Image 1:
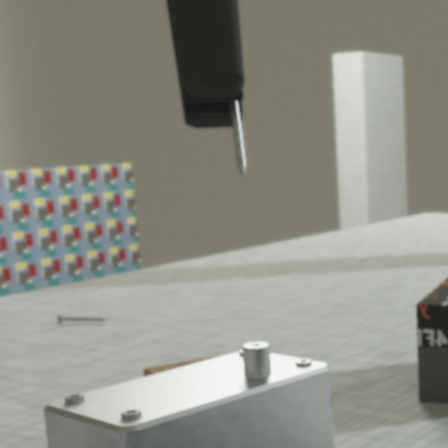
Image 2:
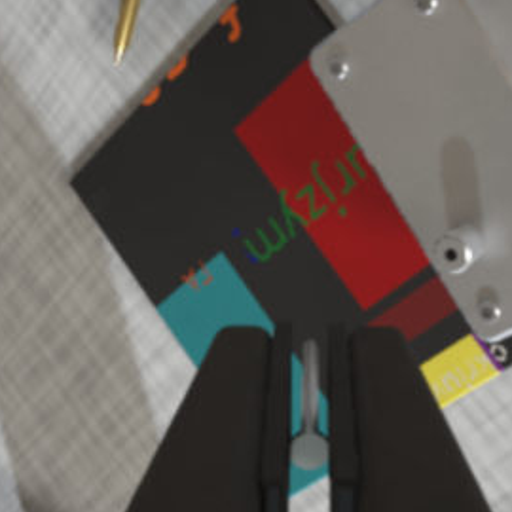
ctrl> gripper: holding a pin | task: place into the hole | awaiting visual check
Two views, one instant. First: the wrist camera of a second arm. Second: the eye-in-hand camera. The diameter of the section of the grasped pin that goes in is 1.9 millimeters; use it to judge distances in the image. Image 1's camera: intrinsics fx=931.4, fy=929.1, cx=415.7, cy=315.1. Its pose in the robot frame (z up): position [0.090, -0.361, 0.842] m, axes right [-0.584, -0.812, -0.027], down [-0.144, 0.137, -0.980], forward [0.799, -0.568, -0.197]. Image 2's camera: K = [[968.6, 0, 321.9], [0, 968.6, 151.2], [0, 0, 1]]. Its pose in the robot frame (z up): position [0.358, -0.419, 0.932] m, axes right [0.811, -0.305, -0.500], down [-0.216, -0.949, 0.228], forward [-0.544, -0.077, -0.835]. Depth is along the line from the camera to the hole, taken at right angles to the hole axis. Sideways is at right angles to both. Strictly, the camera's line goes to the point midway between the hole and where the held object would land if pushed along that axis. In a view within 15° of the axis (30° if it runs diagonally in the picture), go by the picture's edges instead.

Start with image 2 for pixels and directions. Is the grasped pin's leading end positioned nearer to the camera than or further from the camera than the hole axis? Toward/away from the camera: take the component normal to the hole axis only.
further
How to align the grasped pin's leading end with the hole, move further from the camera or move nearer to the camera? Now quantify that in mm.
nearer, 2.0 mm
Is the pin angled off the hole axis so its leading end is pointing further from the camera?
yes
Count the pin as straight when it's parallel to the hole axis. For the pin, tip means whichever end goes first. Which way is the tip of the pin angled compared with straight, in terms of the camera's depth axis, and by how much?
Away from the camera, 23°
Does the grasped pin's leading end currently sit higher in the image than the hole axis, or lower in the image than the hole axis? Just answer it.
higher
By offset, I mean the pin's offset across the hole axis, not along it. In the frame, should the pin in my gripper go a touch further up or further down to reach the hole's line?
down
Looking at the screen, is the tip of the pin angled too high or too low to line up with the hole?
Too high
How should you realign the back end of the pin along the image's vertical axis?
Tilt it up
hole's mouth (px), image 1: [255, 345]
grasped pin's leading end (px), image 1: [243, 177]
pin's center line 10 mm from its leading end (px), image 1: [238, 138]
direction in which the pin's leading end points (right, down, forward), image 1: [0.17, 0.94, -0.31]
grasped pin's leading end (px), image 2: [310, 338]
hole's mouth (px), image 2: [450, 255]
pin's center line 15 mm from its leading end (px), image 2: [309, 395]
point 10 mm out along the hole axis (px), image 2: [425, 275]
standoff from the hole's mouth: 39.0 mm
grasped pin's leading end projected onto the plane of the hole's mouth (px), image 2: [431, 246]
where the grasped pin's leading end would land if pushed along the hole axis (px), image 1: [254, 348]
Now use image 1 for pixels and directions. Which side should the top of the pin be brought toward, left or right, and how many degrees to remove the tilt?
Right, 3°
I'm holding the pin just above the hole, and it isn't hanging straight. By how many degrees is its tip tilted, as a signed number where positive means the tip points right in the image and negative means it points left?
3°
